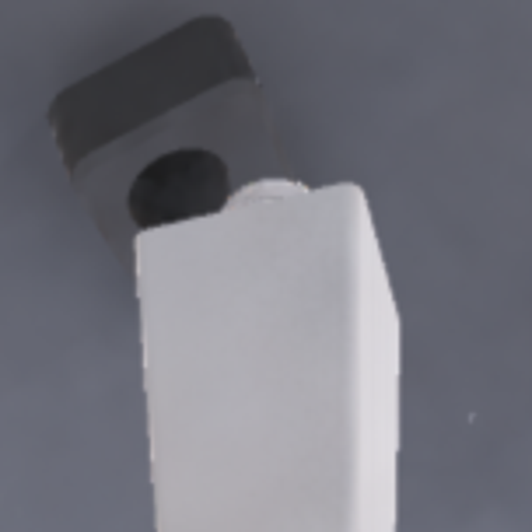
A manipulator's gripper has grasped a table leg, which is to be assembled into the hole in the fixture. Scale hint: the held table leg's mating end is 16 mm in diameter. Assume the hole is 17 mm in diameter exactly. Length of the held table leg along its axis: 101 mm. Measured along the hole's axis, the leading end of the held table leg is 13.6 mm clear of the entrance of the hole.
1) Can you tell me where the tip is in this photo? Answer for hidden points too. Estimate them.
[272, 217]

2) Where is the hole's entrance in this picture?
[180, 194]

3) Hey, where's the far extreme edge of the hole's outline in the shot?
[196, 229]

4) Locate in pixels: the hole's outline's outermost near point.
[161, 155]

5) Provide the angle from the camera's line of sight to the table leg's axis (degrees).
46

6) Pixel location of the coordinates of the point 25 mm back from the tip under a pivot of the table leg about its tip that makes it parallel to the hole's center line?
[330, 349]

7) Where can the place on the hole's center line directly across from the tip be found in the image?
[206, 259]

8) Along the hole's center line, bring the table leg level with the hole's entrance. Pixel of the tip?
[243, 152]

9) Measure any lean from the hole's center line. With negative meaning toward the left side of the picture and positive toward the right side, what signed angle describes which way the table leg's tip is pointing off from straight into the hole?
+17°

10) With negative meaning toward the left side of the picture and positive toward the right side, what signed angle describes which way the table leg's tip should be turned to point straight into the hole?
-17°

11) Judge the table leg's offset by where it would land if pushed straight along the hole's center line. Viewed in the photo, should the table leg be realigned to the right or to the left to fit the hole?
Left

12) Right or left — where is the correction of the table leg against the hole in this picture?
Left

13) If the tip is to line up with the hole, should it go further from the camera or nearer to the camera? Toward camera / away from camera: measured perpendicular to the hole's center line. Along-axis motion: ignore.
Further

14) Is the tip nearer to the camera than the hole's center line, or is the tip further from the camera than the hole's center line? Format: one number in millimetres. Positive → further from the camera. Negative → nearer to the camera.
-2.0

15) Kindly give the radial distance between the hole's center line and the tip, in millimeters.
11.7
